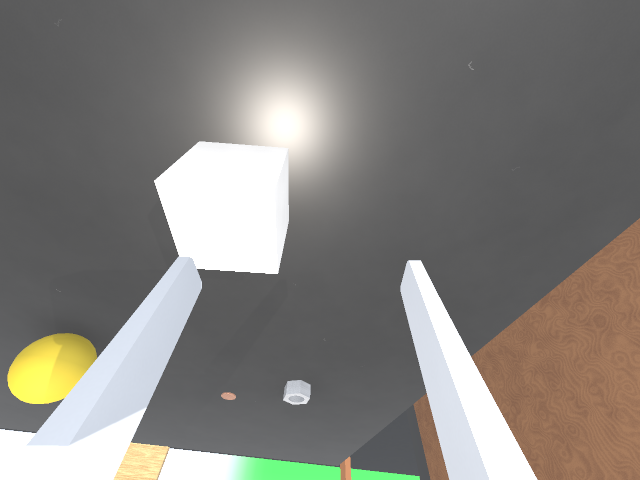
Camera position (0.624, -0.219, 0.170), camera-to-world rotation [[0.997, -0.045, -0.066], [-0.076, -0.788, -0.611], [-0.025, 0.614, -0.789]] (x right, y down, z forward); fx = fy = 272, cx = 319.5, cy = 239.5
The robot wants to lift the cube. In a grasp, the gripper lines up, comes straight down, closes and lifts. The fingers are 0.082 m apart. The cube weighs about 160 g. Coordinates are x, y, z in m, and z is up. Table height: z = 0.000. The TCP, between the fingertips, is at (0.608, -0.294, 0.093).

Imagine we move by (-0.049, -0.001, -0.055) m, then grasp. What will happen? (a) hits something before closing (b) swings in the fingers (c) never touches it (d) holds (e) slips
d

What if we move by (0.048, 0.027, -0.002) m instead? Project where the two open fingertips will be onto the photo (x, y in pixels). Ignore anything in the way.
(310, 203) and (561, 206)

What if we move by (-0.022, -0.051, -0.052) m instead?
(221, 271) and (343, 273)
